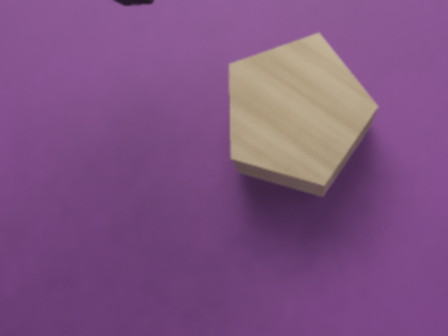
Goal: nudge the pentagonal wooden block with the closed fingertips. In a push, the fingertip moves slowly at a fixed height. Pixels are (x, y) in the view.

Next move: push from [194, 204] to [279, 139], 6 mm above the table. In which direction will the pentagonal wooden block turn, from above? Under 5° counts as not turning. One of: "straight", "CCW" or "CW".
straight

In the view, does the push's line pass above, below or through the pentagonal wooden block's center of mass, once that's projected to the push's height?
Through it

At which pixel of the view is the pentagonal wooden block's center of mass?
[297, 118]
